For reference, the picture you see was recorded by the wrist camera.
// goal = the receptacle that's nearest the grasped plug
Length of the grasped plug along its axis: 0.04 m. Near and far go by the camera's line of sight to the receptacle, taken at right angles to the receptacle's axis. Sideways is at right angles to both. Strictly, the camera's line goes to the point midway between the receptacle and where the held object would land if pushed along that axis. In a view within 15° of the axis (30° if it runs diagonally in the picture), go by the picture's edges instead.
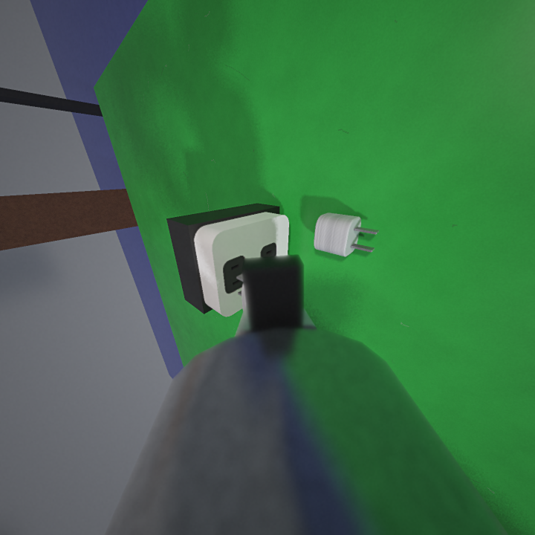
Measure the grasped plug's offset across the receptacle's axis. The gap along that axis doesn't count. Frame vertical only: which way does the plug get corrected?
Toward the top
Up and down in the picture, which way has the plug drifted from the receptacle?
Down
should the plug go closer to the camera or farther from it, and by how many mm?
farther from the camera, 2.2 mm
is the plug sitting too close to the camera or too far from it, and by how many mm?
too close to the camera, 2.2 mm
